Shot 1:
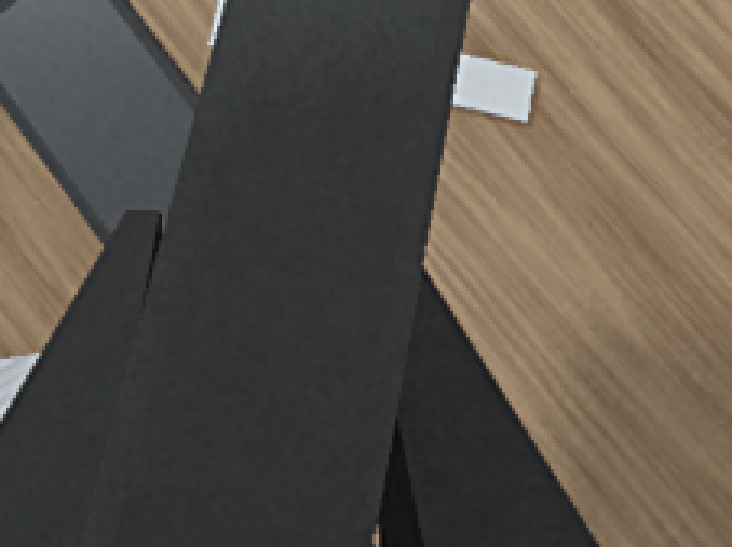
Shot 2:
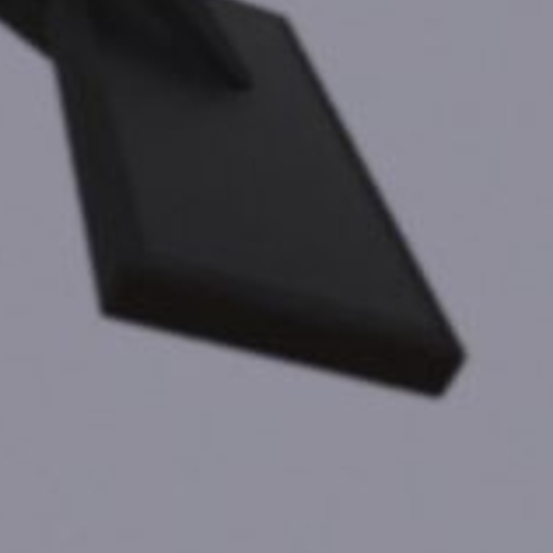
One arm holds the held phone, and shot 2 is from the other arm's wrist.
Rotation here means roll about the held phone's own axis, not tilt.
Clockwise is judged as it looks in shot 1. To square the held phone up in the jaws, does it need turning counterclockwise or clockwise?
Counterclockwise
